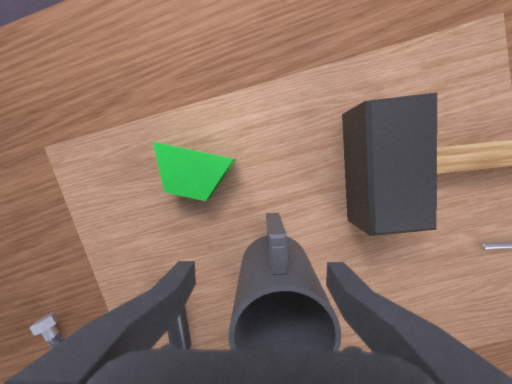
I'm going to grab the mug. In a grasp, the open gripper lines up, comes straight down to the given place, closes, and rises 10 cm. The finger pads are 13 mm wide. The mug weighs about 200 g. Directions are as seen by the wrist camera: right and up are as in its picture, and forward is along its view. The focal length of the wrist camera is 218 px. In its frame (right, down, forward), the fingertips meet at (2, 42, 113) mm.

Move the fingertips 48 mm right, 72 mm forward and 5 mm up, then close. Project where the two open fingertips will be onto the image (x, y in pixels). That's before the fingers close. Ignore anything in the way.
(275, 236) and (355, 236)

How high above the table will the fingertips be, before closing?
38 mm

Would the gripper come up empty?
Yes.

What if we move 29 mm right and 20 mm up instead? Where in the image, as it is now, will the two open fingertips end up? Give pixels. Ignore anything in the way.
(251, 234) and (382, 235)

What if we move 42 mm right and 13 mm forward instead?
(273, 264) and (392, 265)

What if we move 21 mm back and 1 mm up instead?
(181, 290) and (342, 291)

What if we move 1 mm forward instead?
(195, 272) and (325, 273)
